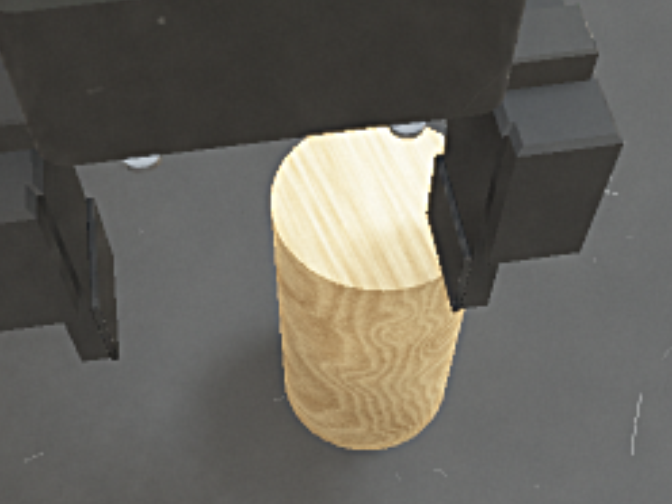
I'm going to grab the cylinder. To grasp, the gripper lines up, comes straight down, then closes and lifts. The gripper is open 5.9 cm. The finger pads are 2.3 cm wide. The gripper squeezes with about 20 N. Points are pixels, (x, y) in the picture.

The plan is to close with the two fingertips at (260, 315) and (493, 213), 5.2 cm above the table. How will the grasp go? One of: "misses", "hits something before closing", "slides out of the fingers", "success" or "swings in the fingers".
success
